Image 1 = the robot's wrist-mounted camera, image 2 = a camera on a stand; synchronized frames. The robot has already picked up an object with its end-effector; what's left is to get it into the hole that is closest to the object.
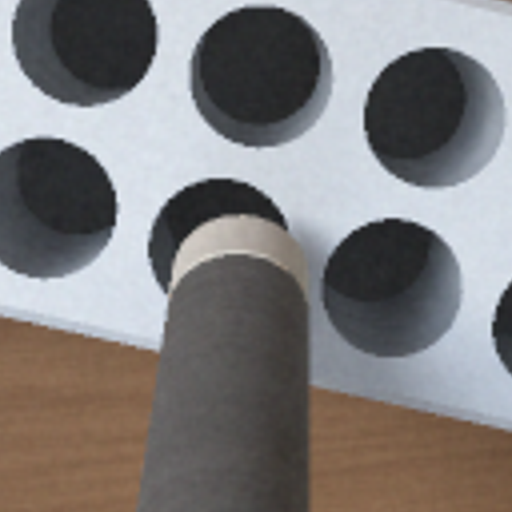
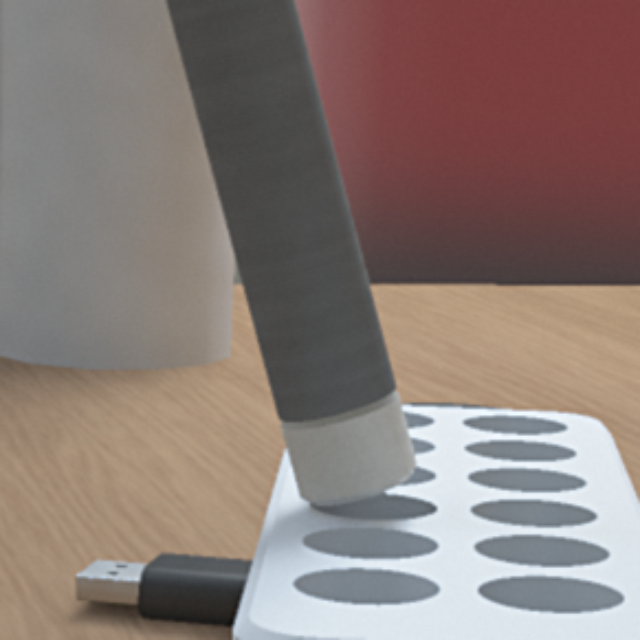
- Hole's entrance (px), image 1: (220, 248)

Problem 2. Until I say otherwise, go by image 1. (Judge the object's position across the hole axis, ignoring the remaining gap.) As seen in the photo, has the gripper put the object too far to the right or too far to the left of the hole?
It has put it too far to the right.

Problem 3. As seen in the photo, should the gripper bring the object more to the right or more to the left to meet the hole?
It should bring it more to the left.
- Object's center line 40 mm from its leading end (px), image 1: (227, 456)
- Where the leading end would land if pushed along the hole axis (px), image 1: (241, 269)
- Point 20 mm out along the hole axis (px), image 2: (380, 351)

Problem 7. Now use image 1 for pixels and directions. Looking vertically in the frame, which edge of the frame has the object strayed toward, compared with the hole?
The bottom edge

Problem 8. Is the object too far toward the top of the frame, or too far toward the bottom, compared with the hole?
Too far toward the bottom
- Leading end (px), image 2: (360, 486)

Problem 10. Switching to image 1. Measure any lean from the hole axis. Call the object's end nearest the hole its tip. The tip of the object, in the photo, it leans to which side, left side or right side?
right

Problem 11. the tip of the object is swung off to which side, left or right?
right
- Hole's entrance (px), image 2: (374, 506)
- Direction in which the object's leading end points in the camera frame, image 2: [0.25, 0.96, 0.10]
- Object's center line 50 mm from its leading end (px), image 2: (258, 106)
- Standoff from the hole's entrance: 3.0 mm
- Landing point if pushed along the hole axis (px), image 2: (359, 510)

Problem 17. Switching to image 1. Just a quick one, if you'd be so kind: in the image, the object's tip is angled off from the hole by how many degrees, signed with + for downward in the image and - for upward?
-17°

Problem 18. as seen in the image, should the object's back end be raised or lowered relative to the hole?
it should be raised.
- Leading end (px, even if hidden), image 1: (241, 273)
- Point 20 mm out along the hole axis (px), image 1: (217, 273)

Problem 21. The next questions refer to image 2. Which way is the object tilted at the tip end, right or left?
Right

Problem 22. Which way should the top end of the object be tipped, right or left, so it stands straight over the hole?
It should be tipped right.

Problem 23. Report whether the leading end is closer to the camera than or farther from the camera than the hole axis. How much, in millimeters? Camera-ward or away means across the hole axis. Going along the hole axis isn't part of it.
Closer, 2.9 mm

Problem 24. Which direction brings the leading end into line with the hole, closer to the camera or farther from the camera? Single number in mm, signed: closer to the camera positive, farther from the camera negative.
-2.9
